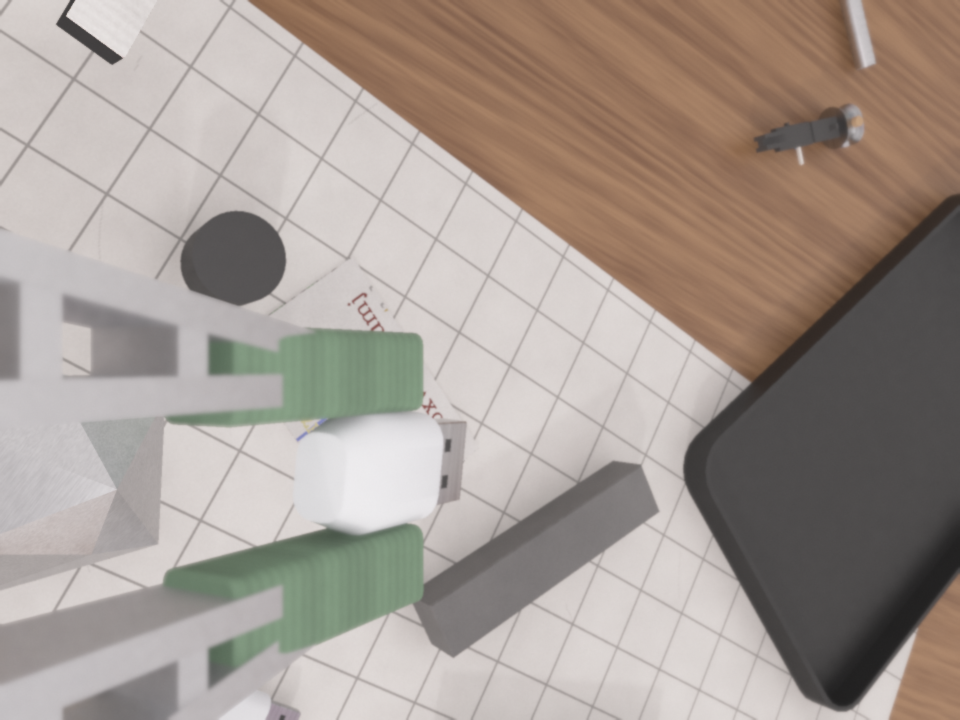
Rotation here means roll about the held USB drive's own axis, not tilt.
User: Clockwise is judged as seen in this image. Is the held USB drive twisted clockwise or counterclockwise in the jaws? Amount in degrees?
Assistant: 5.1 deg clockwise

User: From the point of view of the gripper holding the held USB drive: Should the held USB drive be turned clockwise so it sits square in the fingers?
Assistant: No
